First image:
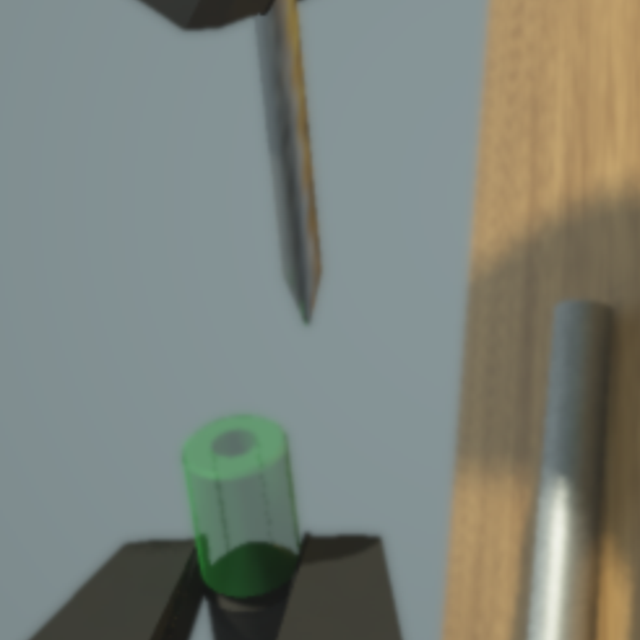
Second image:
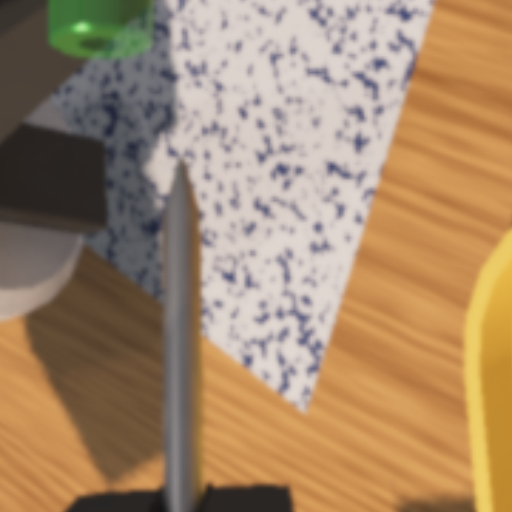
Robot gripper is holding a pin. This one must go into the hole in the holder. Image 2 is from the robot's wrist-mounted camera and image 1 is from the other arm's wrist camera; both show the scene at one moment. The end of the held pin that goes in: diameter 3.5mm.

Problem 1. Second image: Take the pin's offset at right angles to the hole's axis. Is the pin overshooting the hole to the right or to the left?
right
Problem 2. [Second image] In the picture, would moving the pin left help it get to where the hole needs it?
Yes
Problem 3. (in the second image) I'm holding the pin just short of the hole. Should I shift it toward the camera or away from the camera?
I should shift it toward the camera.
